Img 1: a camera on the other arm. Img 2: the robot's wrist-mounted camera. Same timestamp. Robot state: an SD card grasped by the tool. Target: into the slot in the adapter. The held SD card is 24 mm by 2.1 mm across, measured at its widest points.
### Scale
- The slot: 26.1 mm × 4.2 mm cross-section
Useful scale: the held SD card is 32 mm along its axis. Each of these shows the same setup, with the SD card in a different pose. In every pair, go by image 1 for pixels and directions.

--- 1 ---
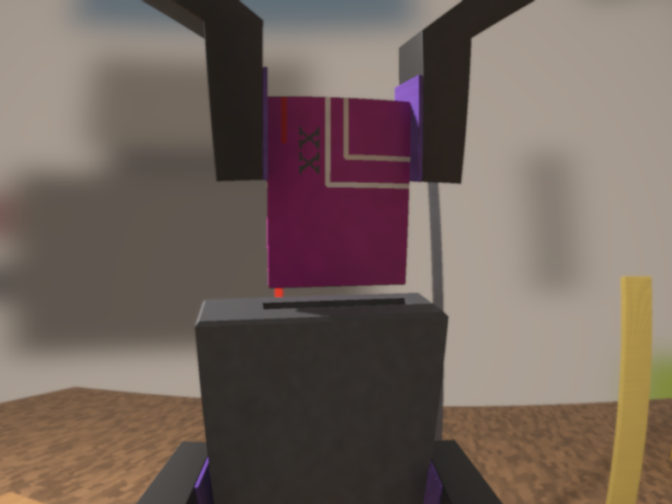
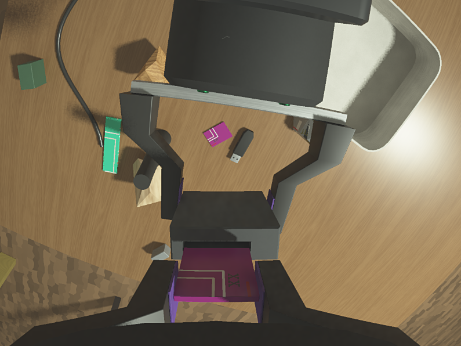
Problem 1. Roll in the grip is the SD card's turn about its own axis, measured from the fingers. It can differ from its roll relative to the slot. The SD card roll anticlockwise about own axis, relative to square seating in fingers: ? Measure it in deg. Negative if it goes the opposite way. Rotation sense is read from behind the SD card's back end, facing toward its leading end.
0
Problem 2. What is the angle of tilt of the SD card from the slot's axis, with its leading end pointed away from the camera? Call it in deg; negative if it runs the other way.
0
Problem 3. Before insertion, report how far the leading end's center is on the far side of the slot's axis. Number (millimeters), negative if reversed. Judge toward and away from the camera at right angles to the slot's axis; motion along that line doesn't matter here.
0.0
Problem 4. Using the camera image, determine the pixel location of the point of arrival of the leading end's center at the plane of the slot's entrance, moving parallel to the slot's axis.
(337, 303)
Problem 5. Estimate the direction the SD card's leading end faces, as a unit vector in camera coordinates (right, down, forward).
[0.00, 0.96, 0.29]

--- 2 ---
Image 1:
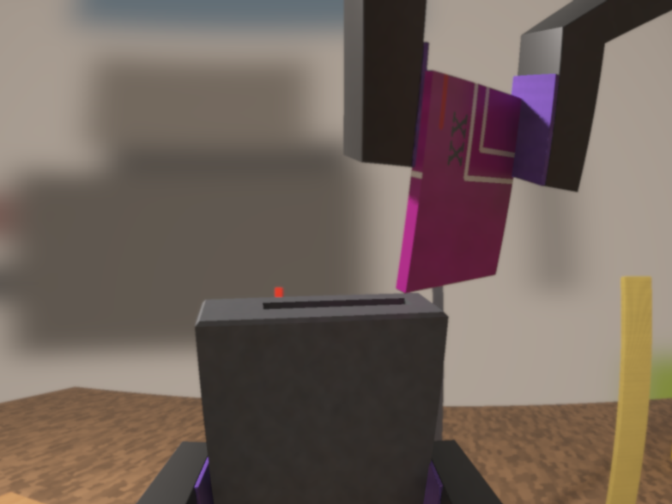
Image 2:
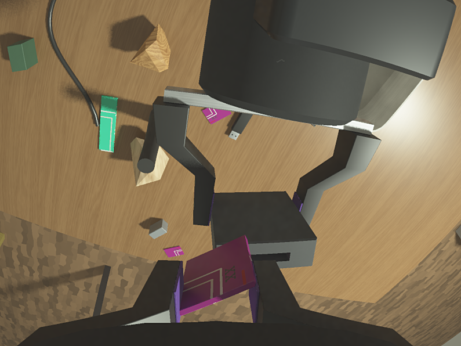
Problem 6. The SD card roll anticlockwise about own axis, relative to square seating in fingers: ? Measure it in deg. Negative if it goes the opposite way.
27
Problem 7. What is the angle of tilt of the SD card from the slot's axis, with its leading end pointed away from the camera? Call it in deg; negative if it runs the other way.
6
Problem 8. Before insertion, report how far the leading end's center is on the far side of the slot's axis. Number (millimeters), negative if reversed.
-2.5
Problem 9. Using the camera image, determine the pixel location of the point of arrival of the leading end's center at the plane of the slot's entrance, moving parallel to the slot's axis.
(448, 313)
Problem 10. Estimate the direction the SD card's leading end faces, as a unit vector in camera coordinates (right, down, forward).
[-0.07, 0.92, 0.39]

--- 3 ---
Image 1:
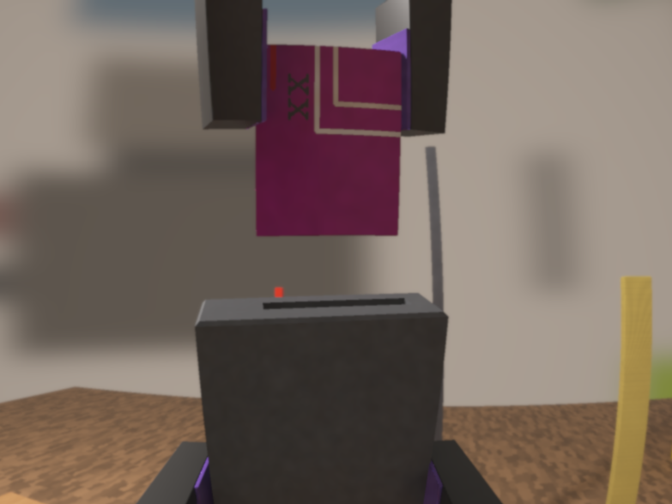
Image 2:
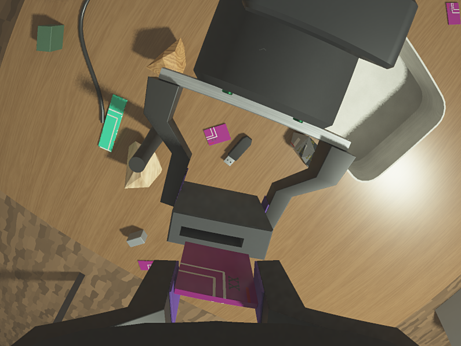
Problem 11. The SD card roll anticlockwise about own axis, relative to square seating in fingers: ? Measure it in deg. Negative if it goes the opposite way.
-13
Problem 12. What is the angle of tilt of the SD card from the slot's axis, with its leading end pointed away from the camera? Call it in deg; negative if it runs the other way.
0
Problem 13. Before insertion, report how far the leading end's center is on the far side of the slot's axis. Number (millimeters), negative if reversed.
-0.6
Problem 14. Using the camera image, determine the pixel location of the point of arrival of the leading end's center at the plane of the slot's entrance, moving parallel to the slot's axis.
(327, 304)
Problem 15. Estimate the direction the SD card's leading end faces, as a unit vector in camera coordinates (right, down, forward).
[-0.01, 0.96, 0.28]

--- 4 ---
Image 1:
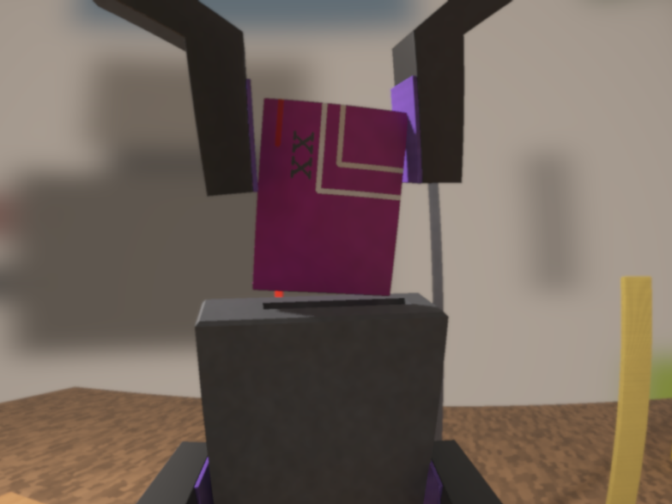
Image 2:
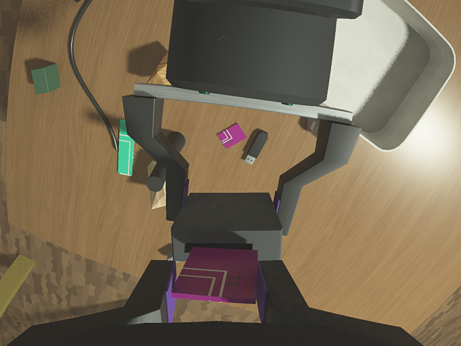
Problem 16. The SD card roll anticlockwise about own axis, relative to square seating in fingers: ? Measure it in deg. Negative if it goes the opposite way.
0
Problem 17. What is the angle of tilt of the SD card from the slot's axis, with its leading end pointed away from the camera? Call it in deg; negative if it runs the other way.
0
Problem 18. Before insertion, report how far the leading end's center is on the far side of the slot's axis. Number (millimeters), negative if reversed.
-0.5
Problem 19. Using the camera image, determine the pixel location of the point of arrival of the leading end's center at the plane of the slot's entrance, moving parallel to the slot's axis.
(321, 303)
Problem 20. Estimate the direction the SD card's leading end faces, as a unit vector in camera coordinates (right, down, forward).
[-0.07, 0.96, 0.29]

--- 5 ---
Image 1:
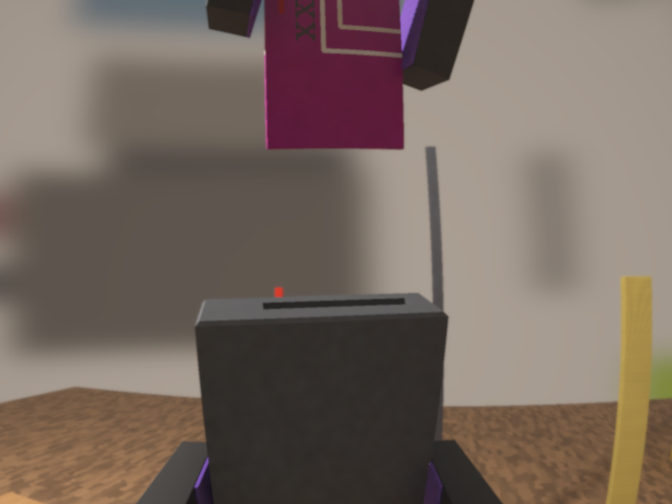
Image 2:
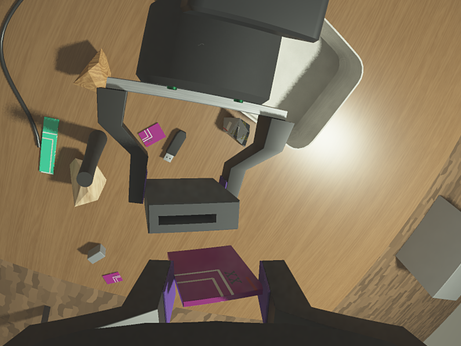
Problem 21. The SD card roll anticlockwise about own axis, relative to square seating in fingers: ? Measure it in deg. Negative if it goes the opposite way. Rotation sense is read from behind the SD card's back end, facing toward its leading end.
0
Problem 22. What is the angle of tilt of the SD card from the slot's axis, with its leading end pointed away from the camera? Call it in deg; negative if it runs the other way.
0
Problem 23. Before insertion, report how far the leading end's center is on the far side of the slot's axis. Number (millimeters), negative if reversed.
3.1
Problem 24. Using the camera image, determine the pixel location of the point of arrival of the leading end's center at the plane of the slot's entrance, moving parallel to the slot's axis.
(335, 298)
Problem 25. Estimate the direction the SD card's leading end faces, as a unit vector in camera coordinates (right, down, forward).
[0.02, 0.96, 0.28]

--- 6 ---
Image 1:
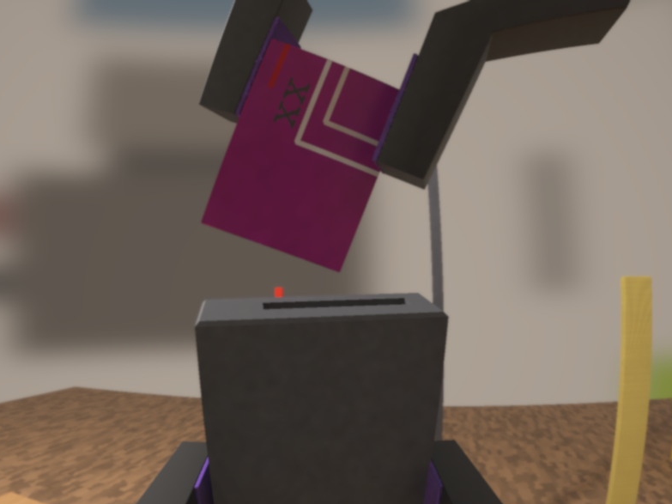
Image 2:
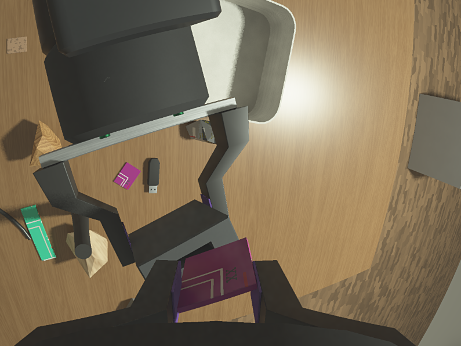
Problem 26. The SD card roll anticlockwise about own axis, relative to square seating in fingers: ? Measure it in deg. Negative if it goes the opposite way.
22
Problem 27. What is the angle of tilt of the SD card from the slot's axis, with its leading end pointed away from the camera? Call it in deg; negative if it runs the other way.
-2
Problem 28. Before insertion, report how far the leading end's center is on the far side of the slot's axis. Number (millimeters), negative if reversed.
-3.4
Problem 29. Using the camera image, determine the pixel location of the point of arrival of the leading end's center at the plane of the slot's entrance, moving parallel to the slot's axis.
(272, 309)
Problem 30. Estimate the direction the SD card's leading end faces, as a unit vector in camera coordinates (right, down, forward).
[-0.36, 0.91, 0.23]
